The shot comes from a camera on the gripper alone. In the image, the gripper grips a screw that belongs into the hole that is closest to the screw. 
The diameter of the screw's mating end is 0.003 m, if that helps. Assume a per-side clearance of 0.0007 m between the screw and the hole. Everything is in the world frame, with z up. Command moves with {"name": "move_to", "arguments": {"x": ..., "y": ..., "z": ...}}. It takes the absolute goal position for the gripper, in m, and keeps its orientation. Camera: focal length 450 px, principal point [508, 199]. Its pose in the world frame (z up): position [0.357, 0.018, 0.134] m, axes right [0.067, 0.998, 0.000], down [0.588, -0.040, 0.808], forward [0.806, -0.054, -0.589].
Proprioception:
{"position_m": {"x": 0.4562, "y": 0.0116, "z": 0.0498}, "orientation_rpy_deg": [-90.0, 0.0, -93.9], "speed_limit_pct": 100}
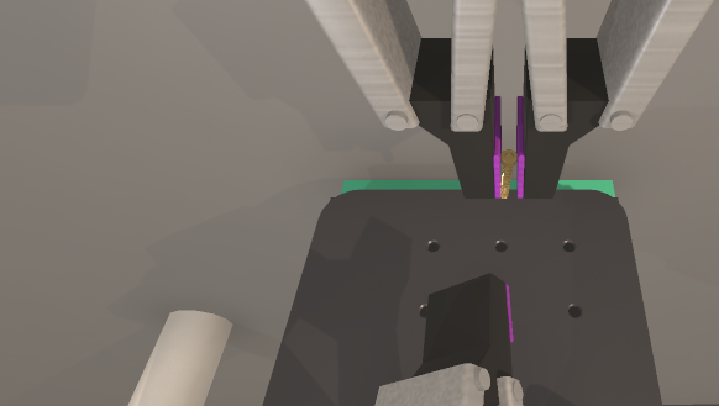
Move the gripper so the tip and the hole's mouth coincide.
{"name": "move_to", "arguments": {"x": 0.4916, "y": 0.0079, "z": 0.0479}}
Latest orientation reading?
[-90.0, 0.0, -93.9]
